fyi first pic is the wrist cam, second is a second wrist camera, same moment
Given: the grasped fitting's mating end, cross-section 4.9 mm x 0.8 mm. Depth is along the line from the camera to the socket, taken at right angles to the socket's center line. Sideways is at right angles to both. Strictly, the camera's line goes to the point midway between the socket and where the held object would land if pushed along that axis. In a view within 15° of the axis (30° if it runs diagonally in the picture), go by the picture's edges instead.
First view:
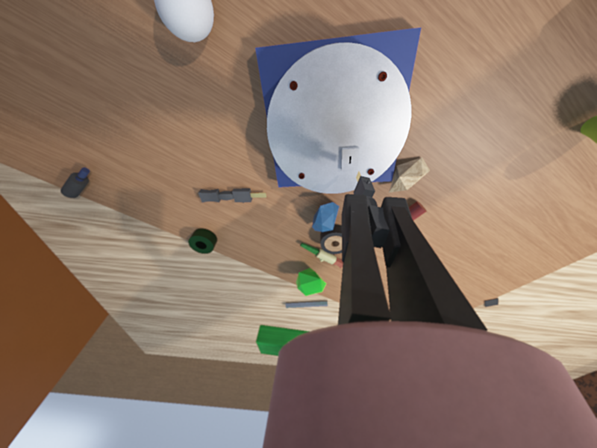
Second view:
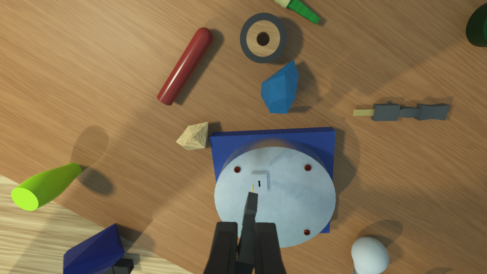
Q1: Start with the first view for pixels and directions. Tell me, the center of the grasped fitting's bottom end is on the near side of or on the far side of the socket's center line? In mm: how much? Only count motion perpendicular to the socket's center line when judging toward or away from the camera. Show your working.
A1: The first view: tip at (357, 174), socket at (350, 160)
The second view: tip at (252, 186), socket at (259, 183)
Let g be the gap along the axis, d the offset away from the first view's camera, and s the offset to the right in the first view
s ≈ 1.8 mm
In the first view it looks 10.8 mm out along the axis: 0.41 g + 0.91 d - 0.01 s = 10.8
In the second view it looks 2.4 mm out along the axis: 0.54 g - 0.76 d + 0.37 s = 2.4
Solving: g = 12.2 mm, d = 6.4 mm
Final answer: Far side, 6.4 mm
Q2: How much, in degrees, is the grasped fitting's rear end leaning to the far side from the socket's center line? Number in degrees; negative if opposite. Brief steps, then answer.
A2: If it were straight, the grasped fitting would be seen about 28° from end-on
It's seen about 28° from end-on
Its rear end leans 28 - 28 = 0°
Final answer: 0
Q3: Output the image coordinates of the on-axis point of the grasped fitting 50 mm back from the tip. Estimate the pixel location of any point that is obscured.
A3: (372, 218)
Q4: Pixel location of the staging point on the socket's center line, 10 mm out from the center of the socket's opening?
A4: (352, 165)
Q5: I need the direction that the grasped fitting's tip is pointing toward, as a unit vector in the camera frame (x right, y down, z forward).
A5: [0.06, -0.64, 0.77]
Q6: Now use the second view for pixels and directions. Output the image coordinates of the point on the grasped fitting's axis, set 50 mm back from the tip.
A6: (246, 243)
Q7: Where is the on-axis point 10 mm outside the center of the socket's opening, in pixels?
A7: (258, 191)
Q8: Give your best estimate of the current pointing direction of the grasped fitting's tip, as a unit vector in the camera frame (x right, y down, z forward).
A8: [0.09, -0.35, 0.93]
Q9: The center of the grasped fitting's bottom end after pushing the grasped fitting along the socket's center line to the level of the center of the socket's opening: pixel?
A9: (253, 177)
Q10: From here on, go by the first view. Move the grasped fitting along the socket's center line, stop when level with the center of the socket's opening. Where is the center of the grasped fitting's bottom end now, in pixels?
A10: (355, 166)
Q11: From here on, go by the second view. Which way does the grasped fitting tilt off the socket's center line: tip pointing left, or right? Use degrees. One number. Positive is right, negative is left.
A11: 0
